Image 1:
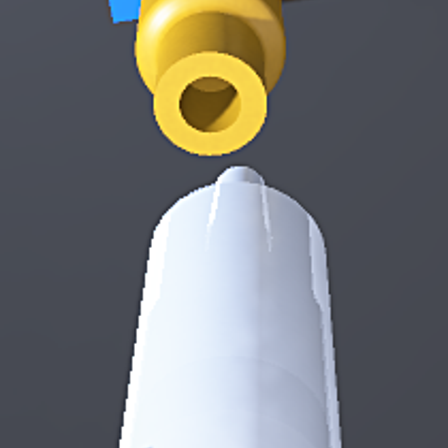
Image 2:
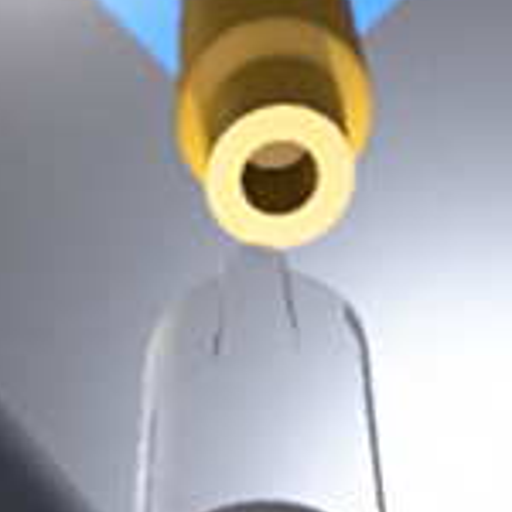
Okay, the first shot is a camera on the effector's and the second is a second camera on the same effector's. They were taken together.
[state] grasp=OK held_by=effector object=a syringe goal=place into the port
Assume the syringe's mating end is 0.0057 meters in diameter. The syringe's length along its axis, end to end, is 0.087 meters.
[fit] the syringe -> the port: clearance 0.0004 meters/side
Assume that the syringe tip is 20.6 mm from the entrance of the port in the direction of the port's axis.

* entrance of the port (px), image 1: (210, 104)
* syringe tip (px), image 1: (240, 188)
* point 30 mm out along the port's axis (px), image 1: (208, 252)
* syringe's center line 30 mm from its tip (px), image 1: (233, 372)
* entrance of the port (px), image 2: (279, 178)
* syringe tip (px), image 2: (254, 269)
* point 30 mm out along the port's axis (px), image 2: (296, 351)
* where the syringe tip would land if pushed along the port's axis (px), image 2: (248, 159)
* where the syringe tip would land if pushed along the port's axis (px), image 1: (237, 94)

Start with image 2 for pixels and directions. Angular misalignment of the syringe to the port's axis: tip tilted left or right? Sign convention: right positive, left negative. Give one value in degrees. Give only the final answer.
1

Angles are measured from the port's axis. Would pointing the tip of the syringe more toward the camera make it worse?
Yes

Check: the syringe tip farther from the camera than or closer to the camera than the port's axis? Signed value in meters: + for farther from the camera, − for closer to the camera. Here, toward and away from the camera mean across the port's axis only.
-0.0020

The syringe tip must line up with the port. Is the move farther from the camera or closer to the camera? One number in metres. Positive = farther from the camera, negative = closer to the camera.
0.0020
